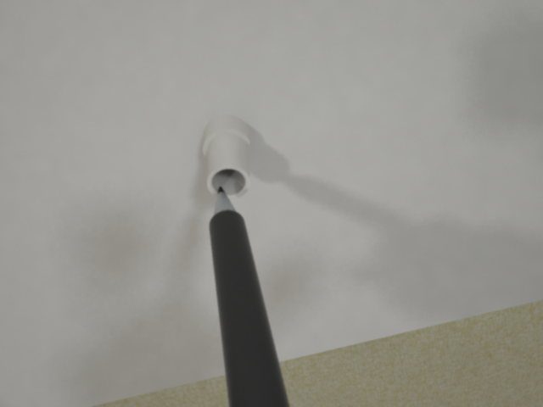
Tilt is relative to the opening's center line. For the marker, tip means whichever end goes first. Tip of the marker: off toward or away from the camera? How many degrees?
Away, 10°

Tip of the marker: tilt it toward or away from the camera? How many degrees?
Toward, 10°

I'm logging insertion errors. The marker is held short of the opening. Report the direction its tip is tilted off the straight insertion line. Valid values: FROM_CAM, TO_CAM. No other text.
FROM_CAM

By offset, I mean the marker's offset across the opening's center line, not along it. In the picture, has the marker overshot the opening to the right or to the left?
It has overshot to the left.

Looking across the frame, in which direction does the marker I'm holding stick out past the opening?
To the left.

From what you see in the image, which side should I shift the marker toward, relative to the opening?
The right

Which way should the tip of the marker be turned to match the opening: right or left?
Right

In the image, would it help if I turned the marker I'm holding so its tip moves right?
Yes

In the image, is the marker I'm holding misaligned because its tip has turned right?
No
